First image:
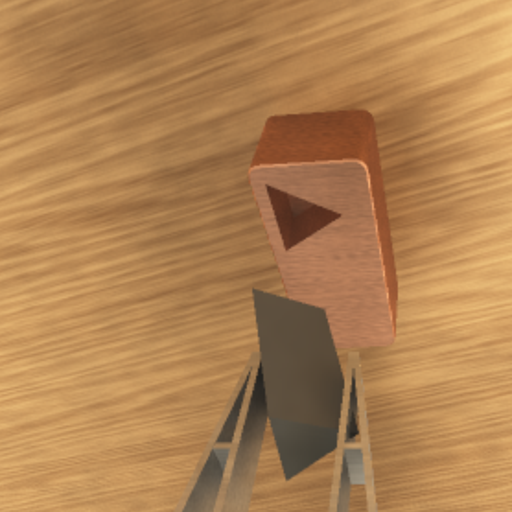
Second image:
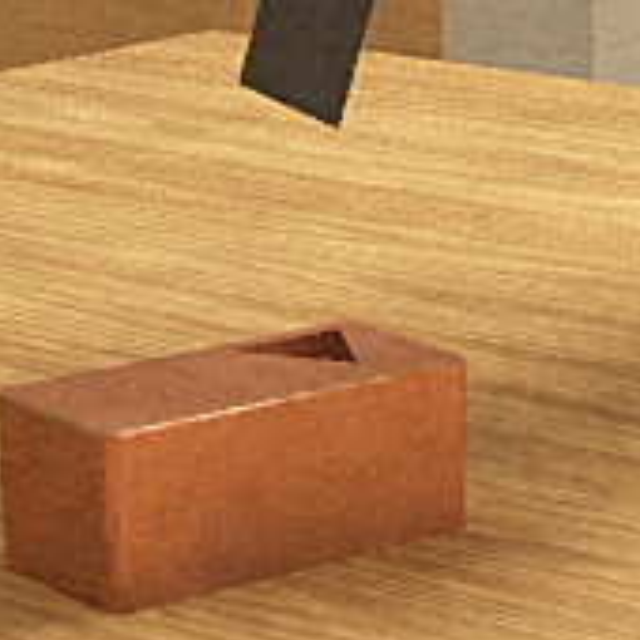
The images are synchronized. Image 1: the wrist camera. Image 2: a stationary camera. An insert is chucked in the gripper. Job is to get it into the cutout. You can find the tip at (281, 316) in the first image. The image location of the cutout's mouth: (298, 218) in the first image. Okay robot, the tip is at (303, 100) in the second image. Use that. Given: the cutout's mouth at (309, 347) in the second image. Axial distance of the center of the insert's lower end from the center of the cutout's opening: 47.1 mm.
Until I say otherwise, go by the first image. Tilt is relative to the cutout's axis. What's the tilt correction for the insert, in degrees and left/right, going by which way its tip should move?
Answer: 12° right
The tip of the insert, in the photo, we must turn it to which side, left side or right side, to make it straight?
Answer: right
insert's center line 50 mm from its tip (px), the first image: (303, 435)
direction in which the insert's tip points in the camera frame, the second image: [-0.29, 0.81, 0.52]
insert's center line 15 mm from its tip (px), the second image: (324, 24)
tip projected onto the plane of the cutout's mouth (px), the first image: (303, 220)
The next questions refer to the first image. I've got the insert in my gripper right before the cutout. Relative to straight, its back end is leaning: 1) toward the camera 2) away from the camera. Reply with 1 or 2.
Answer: 1
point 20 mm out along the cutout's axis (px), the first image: (289, 254)
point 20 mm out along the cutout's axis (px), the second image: (306, 243)
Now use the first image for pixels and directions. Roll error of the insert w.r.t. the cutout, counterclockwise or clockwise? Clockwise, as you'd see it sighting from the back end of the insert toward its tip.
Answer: clockwise
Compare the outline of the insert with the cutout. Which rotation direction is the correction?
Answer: Counterclockwise
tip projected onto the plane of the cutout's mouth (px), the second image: (309, 349)
